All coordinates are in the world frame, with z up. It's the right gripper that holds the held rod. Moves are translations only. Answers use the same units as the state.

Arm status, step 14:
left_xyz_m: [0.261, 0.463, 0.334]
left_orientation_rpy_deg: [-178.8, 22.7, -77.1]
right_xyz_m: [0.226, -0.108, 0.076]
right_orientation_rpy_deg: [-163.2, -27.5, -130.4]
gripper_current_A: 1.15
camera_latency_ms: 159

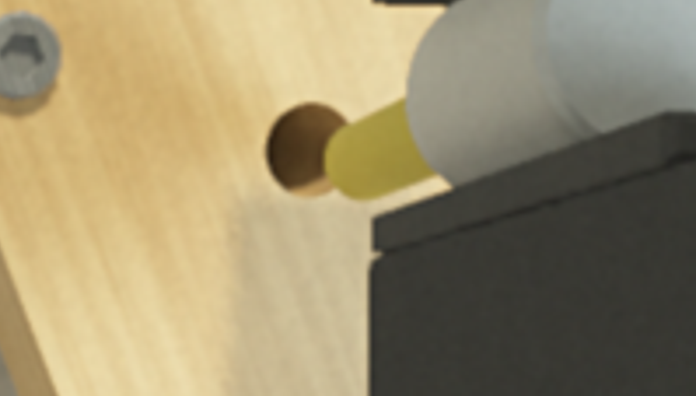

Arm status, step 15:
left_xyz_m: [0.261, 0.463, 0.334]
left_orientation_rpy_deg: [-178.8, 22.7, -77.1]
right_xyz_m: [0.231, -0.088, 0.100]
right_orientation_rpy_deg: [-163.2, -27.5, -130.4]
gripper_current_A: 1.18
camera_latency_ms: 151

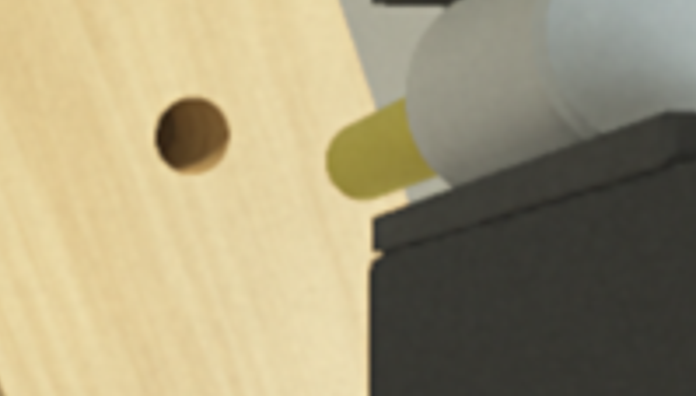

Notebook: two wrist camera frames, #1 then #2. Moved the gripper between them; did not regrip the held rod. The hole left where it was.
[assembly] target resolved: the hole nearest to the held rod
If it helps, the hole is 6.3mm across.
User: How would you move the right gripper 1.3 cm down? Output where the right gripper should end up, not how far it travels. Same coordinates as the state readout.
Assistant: [0.231, -0.088, 0.087]
